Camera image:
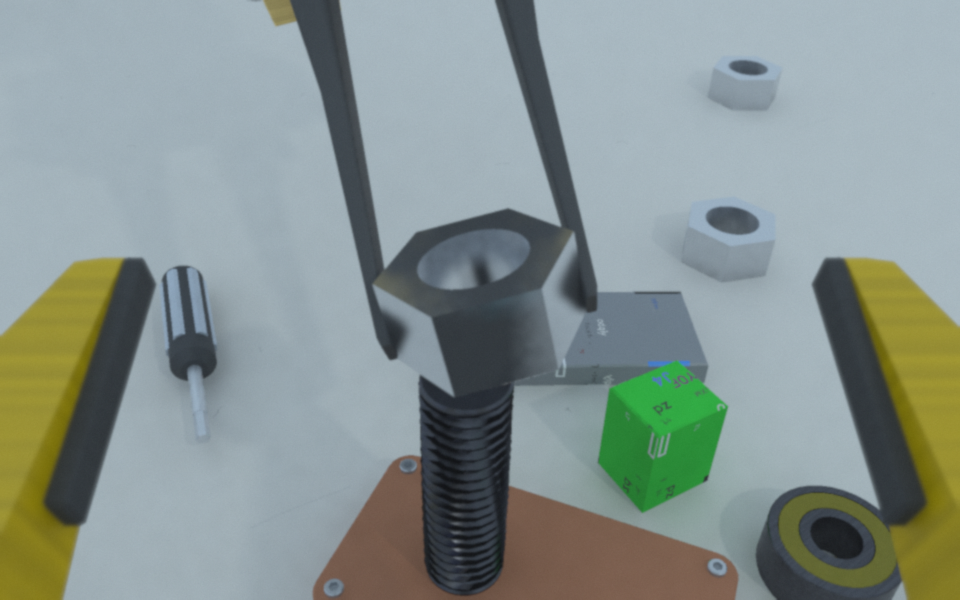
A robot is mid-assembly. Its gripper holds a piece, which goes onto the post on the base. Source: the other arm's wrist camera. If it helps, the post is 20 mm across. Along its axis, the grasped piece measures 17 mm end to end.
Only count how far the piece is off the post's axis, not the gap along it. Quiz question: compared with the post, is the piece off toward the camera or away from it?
Toward it

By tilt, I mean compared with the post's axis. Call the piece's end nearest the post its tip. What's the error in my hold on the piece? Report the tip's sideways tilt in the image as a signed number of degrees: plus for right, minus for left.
13°

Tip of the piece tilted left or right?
Right

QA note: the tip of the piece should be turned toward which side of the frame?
Left

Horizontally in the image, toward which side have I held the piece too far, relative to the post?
The right.

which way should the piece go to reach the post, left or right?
left

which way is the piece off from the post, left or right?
right

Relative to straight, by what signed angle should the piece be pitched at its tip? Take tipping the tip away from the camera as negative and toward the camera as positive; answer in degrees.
-6°

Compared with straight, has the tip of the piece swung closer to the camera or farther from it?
closer
